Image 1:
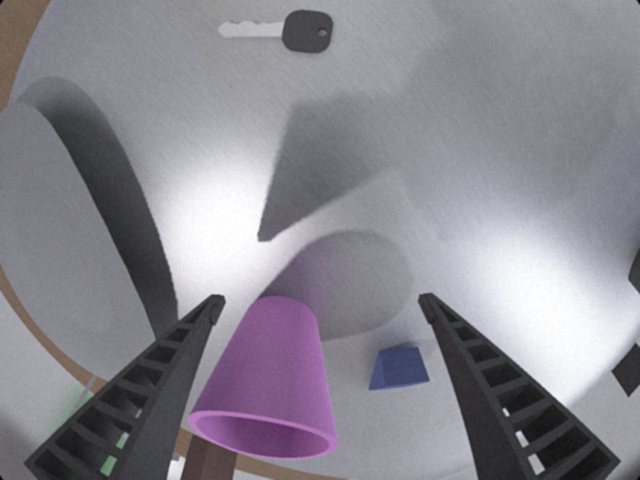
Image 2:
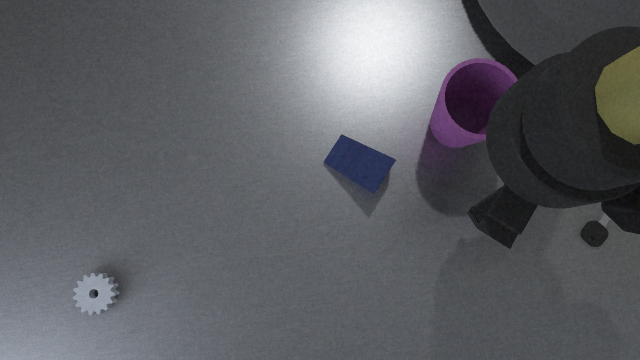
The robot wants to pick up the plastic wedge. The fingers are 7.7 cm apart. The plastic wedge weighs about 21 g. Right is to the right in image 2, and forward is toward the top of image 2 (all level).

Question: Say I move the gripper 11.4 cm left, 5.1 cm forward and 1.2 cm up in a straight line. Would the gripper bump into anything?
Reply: Yes.
